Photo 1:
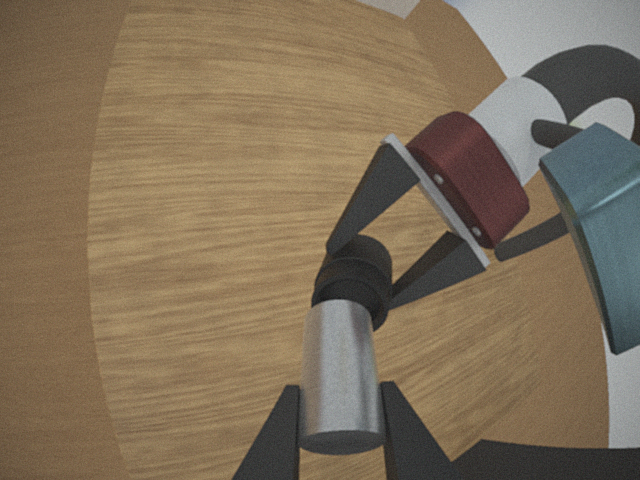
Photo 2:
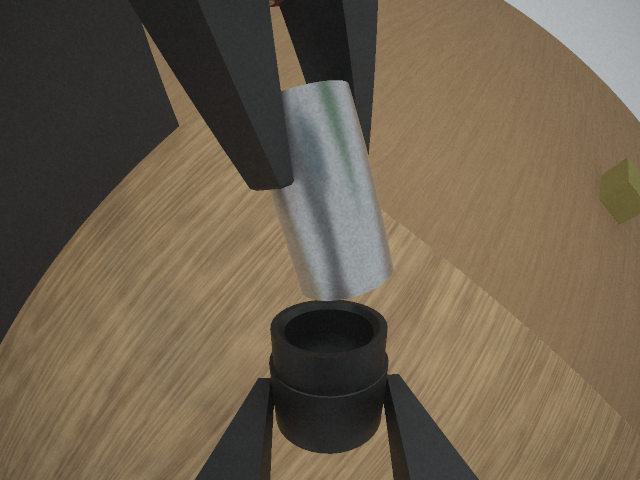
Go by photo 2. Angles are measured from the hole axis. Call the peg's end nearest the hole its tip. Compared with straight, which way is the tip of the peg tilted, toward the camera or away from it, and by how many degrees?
Away from the camera, 3°
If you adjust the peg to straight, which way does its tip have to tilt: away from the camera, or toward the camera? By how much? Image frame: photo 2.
Toward the camera, 3 degrees
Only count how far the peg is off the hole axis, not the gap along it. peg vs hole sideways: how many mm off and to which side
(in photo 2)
5.3 mm, right
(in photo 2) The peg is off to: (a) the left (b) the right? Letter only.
b
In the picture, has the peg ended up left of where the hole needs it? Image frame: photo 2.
No
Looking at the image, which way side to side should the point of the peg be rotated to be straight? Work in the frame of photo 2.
Left
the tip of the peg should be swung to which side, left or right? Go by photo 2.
left
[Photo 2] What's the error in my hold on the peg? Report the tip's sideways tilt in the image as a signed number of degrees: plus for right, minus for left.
14°
